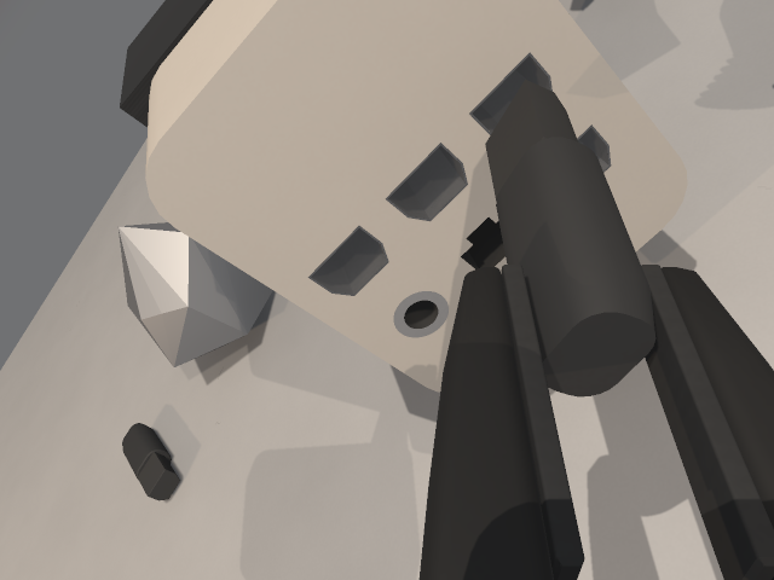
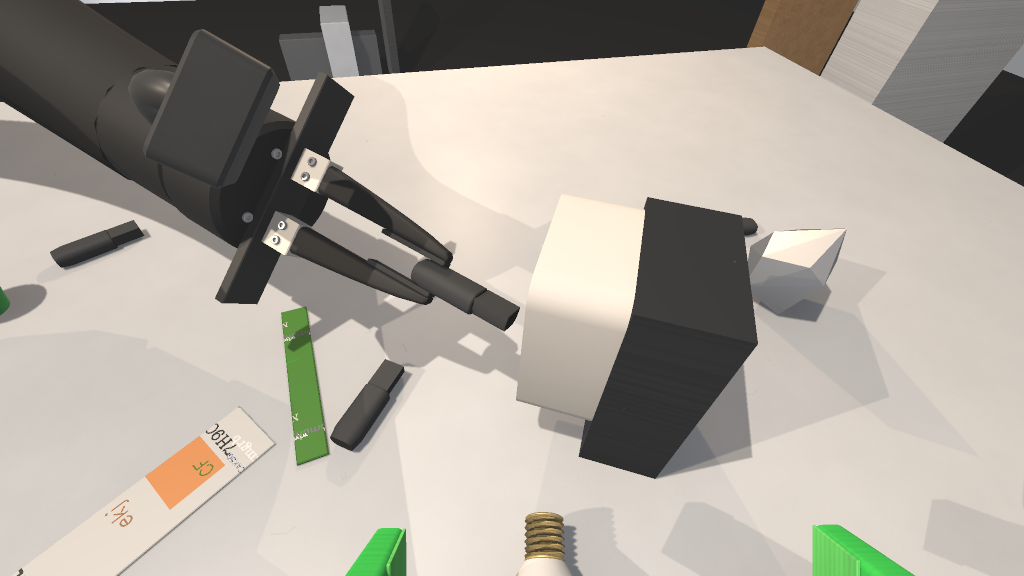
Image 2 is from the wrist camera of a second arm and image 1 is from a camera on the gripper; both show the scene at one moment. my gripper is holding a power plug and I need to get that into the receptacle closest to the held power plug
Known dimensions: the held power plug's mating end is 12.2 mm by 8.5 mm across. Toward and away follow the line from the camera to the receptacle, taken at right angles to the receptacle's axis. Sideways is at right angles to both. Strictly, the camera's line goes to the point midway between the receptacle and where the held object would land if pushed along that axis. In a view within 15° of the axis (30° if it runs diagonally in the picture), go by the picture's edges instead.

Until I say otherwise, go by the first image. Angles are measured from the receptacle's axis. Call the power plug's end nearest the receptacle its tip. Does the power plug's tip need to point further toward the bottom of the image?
Yes
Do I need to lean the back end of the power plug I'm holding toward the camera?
No.
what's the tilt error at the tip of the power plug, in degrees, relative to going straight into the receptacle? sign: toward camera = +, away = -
-6°
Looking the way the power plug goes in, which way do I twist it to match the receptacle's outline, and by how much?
Clockwise, 22°
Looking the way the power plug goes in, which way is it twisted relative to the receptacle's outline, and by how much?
Counterclockwise, 22°
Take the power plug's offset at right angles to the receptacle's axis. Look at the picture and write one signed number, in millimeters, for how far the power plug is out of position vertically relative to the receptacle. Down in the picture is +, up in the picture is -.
+1.0 mm
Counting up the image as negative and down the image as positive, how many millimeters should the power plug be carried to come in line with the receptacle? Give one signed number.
-1.0 mm
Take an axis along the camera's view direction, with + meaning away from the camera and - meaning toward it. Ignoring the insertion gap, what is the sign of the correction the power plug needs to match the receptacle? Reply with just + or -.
+
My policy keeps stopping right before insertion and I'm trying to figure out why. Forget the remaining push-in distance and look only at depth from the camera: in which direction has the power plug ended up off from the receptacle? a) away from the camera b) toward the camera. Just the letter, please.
b
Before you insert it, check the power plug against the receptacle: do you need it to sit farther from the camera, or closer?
Farther
